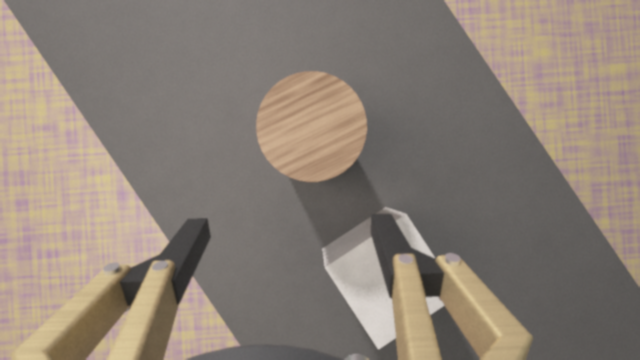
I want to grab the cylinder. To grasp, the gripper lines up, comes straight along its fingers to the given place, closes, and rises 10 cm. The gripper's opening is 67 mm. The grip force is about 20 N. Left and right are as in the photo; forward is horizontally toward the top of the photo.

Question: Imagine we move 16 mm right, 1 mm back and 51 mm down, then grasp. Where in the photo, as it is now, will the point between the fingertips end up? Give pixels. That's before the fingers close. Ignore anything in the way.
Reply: [324, 216]

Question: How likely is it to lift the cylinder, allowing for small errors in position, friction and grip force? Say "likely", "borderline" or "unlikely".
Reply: unlikely

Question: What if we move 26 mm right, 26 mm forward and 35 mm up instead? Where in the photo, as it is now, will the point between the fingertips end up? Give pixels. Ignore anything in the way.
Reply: [366, 158]

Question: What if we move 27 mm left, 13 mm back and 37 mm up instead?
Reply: [194, 284]

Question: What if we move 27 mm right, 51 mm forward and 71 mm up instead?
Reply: [395, 25]

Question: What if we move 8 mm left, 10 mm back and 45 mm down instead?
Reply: [282, 234]

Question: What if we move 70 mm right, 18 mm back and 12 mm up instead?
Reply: [470, 275]

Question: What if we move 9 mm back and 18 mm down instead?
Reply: [293, 240]

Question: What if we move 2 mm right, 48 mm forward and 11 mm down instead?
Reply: [297, 116]

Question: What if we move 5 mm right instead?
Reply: [302, 226]
